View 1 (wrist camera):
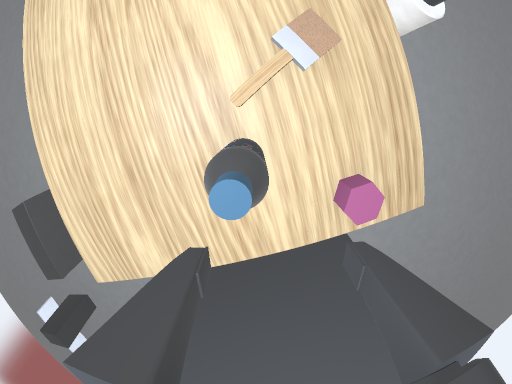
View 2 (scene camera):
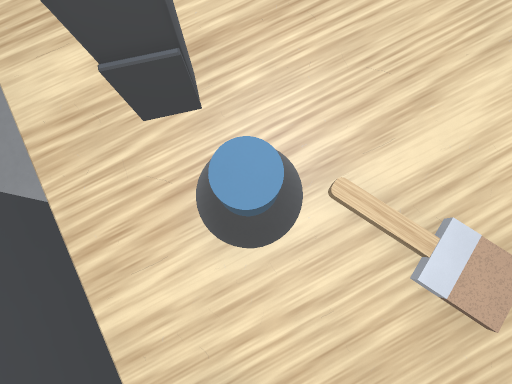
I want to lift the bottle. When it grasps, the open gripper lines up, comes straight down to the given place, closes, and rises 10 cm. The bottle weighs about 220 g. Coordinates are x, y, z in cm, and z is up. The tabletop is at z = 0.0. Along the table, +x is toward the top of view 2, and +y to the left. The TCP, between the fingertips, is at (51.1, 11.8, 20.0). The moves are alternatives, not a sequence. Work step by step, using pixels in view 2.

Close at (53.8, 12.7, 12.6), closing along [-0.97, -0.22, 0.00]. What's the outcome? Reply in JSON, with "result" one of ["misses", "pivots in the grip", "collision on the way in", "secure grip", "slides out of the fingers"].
Open fingertips: (197, 127) and (226, 268)
Their height above the table: 12.6 cm
Way in: clear.
The fingers overlap it by 3.1 cm from their tips.
They meet a corner or a slope.
That's too steep for friction to hold.
Answer: {"result": "slides out of the fingers"}

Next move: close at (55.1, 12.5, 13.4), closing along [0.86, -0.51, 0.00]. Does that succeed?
Open fingertips: (172, 229) and (252, 102)
Their height above the table: 13.4 cm
Way in: clear.
The fingers overlap it by 2.3 cm from their tips.
They meet a corner or a slope.
That's too steep for friction to hold.
Answer: No.

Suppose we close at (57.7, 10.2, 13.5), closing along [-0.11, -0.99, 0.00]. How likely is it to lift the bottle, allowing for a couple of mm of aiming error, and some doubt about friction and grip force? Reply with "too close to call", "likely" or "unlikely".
Open fingertips: (191, 100) and (338, 115)
Their height above the table: 13.5 cm
Way in: clear.
Between the pads: nothing. They close 1.5 cm to the side of it.
Answer: unlikely

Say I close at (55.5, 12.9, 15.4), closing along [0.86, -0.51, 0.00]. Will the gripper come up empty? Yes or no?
Open fingertips: (148, 216) and (241, 71)
Their height above the table: 15.4 cm
Way in: clear.
Between the pads: nothing. They close 0.2 cm to the side of it.
Answer: Yes
